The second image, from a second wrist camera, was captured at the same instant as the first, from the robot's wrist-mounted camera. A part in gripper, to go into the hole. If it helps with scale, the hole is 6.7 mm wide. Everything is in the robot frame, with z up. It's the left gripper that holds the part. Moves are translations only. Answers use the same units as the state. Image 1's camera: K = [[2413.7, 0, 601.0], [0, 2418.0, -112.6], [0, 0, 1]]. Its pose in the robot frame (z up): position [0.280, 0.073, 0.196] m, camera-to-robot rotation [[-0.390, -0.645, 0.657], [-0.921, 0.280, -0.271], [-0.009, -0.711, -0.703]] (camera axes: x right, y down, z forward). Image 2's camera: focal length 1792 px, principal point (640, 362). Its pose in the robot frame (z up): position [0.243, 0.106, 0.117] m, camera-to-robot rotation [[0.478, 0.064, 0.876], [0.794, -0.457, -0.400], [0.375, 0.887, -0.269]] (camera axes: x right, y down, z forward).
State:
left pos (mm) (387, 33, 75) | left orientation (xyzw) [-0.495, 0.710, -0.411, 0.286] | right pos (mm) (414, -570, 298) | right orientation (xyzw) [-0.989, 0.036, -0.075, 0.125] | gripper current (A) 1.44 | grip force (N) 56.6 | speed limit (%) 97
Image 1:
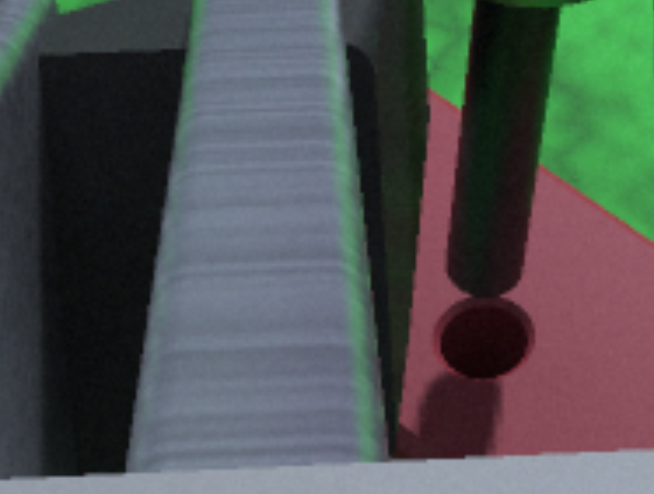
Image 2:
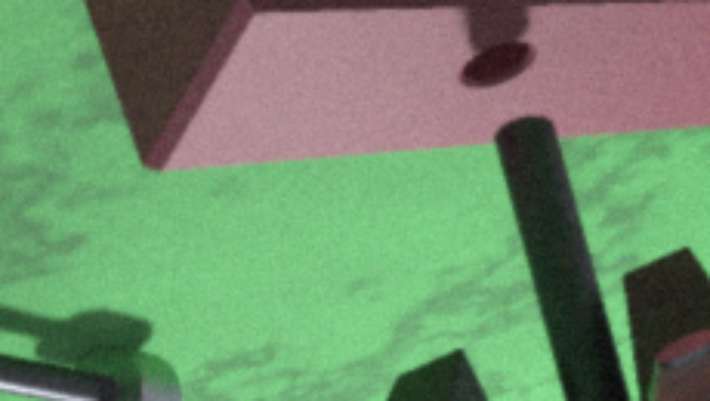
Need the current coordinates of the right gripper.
(414, -570, 298)
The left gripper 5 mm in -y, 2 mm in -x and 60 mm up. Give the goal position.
(385, 28, 135)
